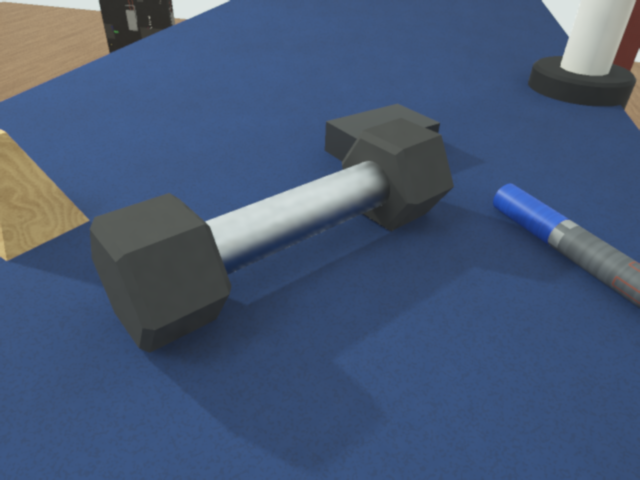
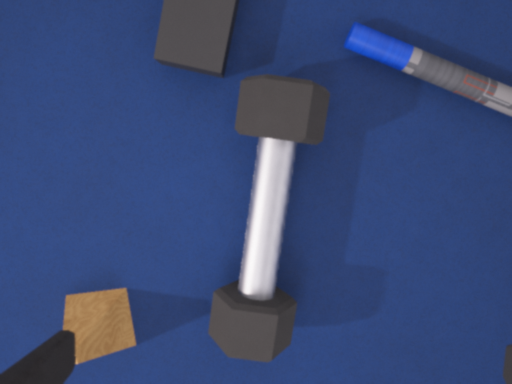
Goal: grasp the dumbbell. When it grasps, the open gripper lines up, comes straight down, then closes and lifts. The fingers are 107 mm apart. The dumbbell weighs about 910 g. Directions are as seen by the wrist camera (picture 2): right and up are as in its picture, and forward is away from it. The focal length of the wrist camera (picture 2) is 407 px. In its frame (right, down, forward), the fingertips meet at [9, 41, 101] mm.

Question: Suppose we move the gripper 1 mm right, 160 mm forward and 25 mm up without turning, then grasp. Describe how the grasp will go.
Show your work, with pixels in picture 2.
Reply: Open fingertips: [187, 214] and [353, 219]
Their height above the table: 22 mm
Way in: clear.
The fingers overlap it by 14 mm from their tips.
Width at the pads: 24 mm
Once gripped, the pads press on it about 5° from head-on.
Weight: about 910 g
Center of mass: [266, 218], 1 mm horizontally from the middle of where it's gripped
The pads can hold that.
Answer: It's held firmly, and lifts cleanly.
